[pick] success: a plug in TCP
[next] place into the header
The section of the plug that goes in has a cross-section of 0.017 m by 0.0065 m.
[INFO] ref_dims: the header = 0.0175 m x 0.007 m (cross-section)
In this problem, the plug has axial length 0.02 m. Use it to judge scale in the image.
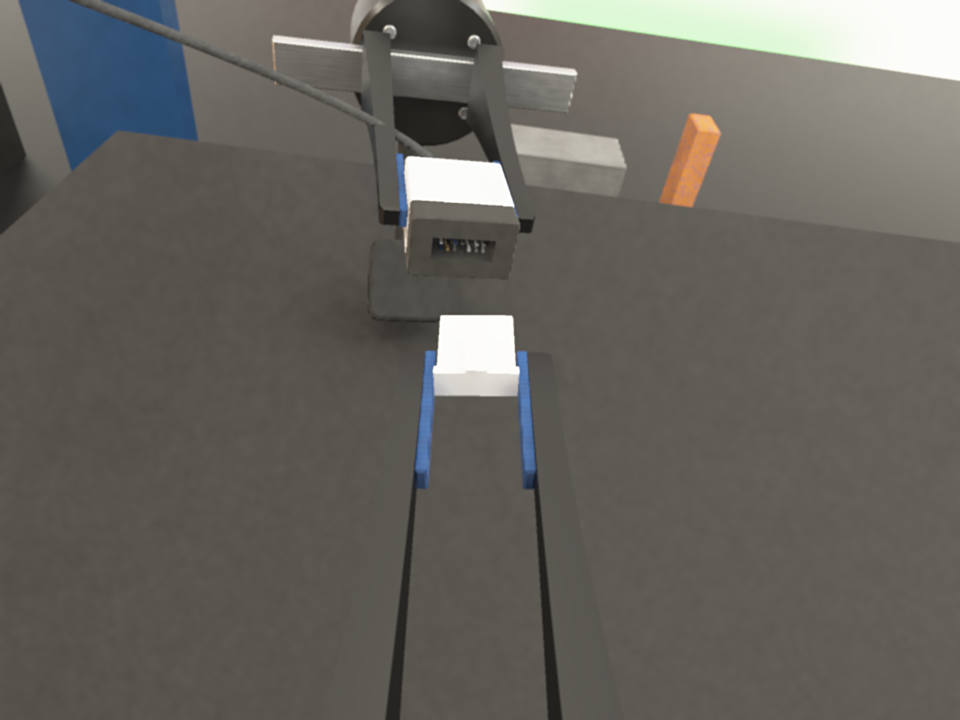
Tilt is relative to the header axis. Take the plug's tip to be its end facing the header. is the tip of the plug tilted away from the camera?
yes
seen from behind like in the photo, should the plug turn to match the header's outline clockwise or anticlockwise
clockwise
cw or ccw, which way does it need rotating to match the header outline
cw
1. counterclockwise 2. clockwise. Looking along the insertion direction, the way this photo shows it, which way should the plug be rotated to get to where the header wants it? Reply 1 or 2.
2
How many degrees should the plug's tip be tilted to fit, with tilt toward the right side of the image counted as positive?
-7°
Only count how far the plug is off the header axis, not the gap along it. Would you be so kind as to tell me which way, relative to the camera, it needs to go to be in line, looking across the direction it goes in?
Toward the camera
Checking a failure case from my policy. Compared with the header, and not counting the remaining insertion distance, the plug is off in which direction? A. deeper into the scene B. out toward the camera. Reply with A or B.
A
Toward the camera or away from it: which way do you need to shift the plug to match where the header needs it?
Toward
